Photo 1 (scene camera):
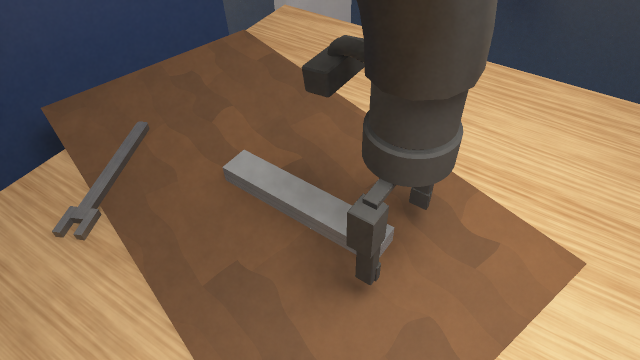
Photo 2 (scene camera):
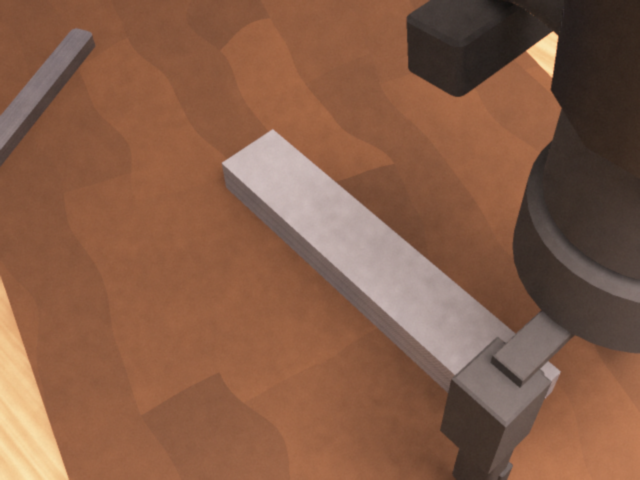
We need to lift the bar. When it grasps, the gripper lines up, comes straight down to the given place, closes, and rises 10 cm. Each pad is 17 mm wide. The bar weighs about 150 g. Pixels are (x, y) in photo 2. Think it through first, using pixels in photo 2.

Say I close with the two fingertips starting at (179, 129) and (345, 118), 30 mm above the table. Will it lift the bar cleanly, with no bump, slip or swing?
Way in: clear.
Between the pads: nothing. They close 8 mm short of it.
Answer: No.
